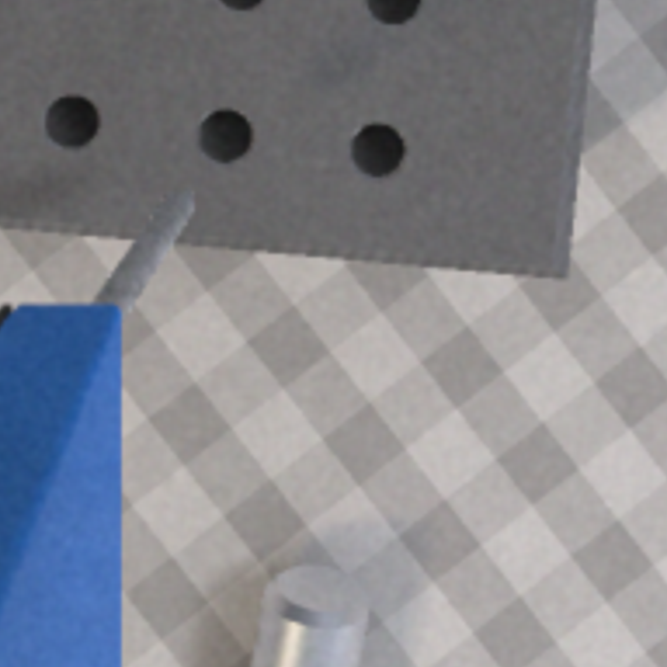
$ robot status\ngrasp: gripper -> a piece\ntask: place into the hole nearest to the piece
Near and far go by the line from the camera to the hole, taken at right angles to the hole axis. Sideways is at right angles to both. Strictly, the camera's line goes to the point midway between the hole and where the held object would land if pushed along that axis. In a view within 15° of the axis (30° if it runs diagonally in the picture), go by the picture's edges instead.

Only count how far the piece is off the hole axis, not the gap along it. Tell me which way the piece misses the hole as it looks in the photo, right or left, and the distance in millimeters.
Left, 0.8 millimeters
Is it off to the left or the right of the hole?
left
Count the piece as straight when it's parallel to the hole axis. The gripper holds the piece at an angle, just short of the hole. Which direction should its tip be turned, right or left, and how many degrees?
Left, 3 degrees
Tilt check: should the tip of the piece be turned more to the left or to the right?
left
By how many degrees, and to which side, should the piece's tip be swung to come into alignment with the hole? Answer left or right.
3 degrees, left
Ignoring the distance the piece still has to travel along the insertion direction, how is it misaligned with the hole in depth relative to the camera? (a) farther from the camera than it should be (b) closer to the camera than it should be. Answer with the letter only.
a
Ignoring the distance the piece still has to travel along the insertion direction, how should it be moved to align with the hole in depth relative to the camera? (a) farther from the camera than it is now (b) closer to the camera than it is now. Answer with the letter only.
b
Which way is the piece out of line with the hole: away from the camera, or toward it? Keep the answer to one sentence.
It is out of line away from the camera.
